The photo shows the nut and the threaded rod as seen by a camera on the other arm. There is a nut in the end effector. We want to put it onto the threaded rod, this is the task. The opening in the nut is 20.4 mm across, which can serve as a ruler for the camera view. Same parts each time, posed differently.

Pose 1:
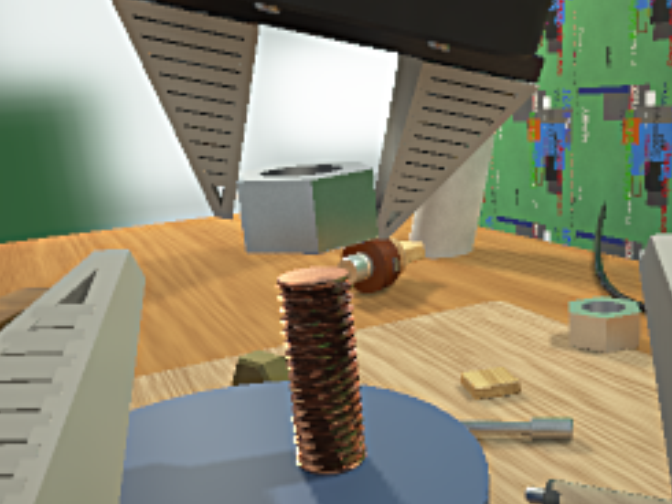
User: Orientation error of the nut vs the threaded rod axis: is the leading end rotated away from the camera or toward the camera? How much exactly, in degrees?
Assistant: away, 2°

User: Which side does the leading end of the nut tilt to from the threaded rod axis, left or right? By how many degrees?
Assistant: 0°
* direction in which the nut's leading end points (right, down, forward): [0.06, 0.94, 0.33]

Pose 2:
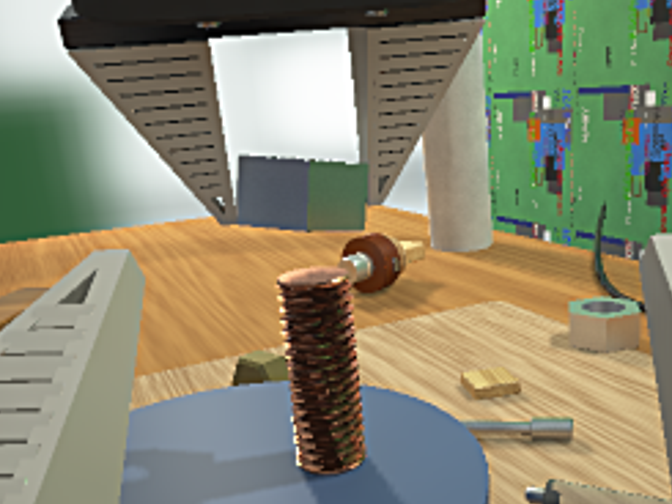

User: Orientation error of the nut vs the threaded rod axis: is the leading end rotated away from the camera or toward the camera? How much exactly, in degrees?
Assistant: toward, 4°

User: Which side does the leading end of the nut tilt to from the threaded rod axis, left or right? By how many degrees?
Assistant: left, 8°
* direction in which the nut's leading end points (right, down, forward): [-0.07, 0.97, 0.22]
